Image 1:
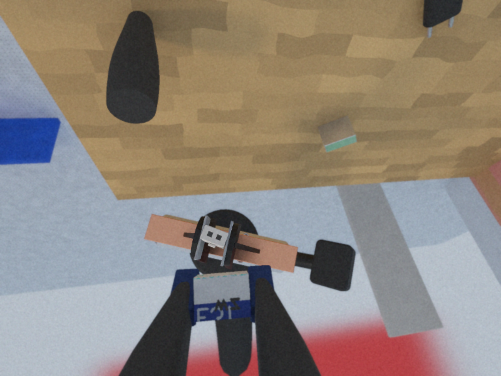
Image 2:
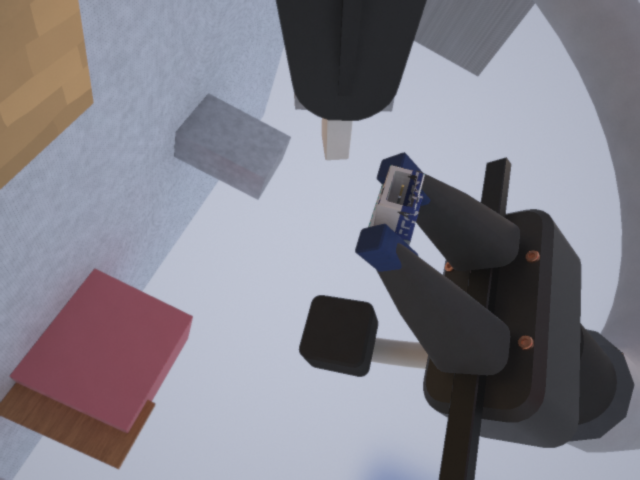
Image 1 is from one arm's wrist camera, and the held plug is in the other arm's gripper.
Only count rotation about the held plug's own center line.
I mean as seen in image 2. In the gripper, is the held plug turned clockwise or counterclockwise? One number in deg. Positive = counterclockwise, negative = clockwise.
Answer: 7

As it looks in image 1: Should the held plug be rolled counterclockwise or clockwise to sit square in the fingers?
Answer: counterclockwise

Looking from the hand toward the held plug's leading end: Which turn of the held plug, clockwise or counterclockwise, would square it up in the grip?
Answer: clockwise

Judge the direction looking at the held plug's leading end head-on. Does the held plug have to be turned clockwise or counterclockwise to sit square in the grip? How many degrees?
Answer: counterclockwise, 7 degrees

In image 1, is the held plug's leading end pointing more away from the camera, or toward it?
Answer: toward
